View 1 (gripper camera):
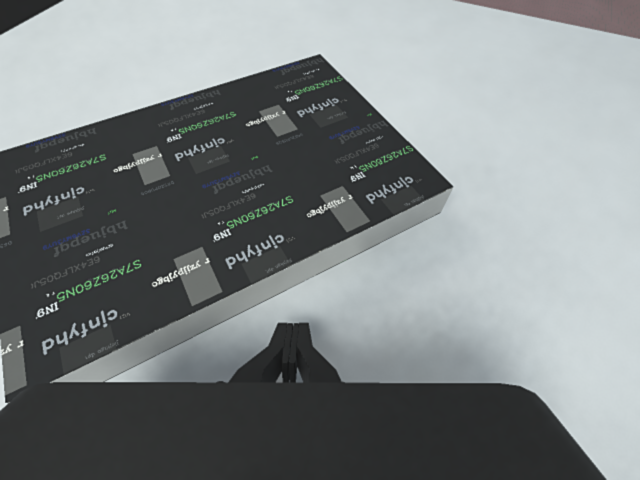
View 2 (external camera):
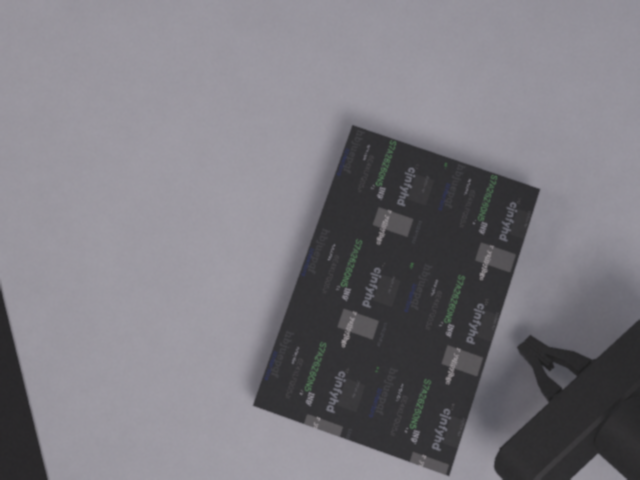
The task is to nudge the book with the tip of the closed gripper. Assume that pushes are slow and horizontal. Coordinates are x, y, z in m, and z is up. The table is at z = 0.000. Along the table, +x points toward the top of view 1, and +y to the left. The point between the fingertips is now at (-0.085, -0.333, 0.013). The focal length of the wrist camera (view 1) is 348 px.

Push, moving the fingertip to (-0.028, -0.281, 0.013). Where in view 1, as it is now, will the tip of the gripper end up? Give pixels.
(198, 225)

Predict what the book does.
It slides, and turns clockwise by about 15° (seen from above).

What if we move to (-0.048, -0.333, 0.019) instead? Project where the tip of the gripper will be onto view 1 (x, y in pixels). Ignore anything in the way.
(295, 254)

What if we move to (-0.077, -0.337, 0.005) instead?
(305, 322)

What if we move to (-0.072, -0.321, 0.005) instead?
(270, 311)
